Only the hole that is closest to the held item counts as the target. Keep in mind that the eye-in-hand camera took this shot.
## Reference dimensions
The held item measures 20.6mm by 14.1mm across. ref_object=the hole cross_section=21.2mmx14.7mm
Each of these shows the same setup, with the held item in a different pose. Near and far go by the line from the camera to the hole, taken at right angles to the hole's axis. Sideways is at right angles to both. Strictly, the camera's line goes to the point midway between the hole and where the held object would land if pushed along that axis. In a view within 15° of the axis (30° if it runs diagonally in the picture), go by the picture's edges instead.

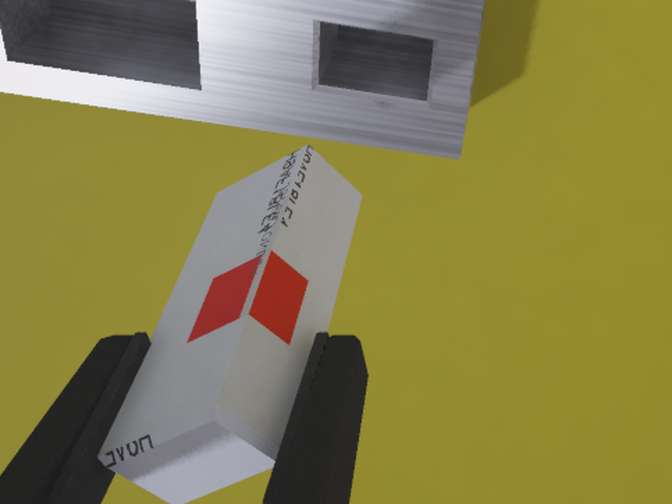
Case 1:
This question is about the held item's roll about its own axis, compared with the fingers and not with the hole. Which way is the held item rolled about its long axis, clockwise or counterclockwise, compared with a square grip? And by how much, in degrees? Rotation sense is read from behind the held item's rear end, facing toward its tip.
Counterclockwise, 31 degrees
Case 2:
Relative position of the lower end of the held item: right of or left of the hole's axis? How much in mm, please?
Left, 6 mm
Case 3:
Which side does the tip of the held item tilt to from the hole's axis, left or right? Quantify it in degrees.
Left, 2 degrees
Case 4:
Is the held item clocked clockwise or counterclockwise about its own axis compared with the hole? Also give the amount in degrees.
Counterclockwise, 42 degrees

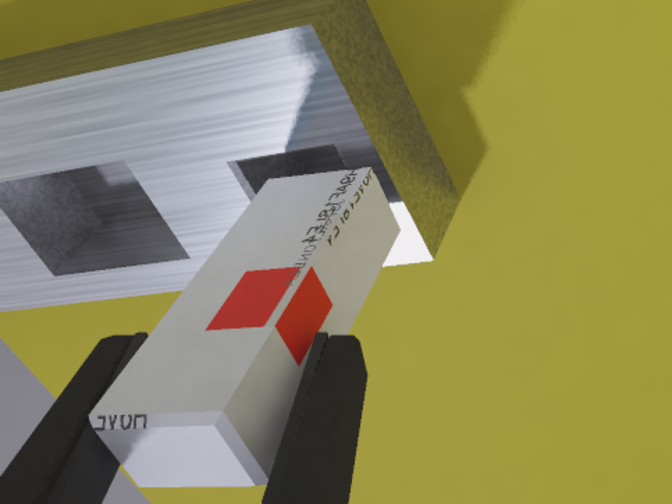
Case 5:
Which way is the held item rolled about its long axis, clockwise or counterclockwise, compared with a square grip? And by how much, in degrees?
Counterclockwise, 15 degrees
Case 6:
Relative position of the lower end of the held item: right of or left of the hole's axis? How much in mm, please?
Right, 7 mm
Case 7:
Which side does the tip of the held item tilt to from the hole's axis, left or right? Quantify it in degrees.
0 degrees
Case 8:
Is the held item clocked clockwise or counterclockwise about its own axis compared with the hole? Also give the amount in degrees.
Clockwise, 3 degrees

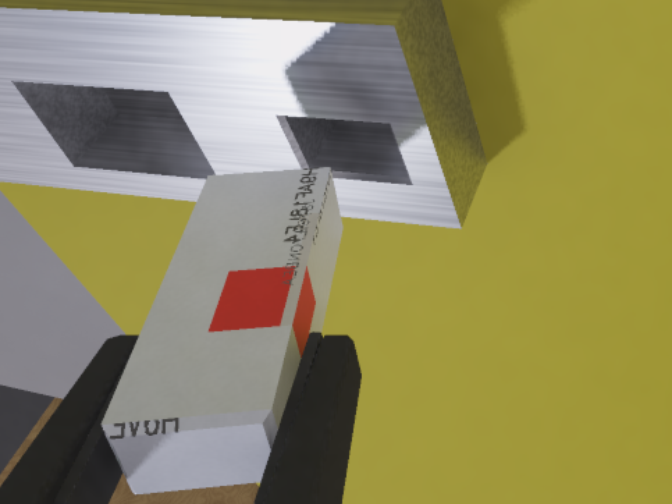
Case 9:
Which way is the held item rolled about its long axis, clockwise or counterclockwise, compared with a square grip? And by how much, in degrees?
0 degrees
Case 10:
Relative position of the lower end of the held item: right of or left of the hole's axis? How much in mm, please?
Left, 6 mm
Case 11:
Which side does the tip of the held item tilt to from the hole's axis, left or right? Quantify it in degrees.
Left, 10 degrees
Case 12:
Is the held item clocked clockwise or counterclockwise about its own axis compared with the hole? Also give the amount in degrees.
Clockwise, 6 degrees

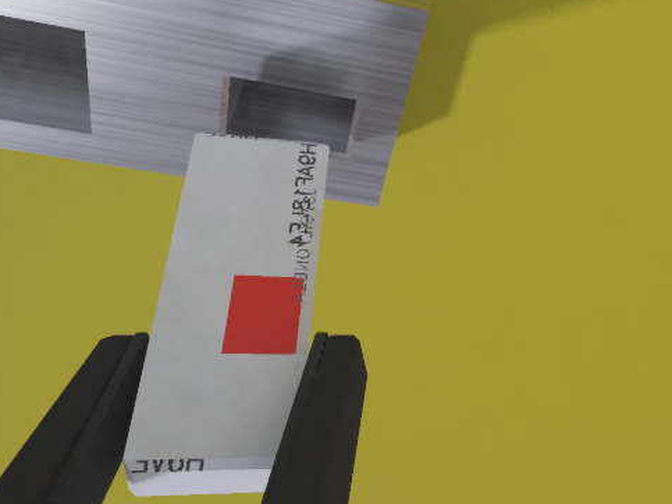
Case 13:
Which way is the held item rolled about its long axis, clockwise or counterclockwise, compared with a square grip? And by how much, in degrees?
Clockwise, 19 degrees
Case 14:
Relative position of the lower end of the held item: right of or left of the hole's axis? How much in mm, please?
Left, 2 mm
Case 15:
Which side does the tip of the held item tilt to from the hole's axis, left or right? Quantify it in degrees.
Left, 7 degrees
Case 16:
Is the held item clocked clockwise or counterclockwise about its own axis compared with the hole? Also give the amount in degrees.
0 degrees

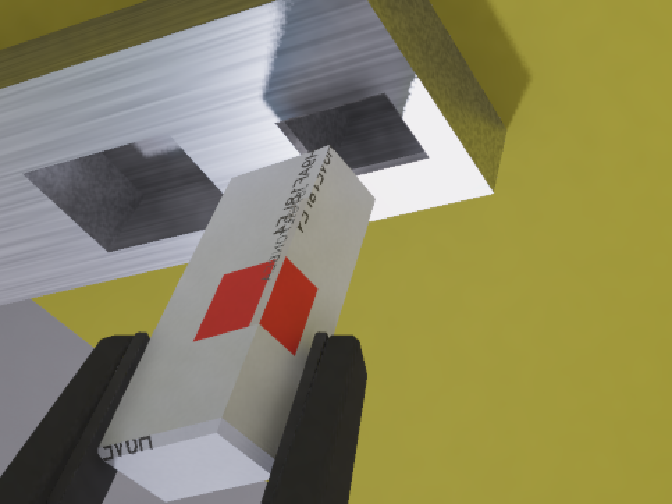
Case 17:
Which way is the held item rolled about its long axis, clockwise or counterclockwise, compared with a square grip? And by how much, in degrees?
Counterclockwise, 24 degrees
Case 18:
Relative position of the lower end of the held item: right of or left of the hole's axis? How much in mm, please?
Left, 5 mm
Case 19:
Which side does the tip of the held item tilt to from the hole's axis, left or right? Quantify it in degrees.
Left, 2 degrees
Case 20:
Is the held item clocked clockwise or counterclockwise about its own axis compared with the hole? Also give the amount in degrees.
Counterclockwise, 3 degrees
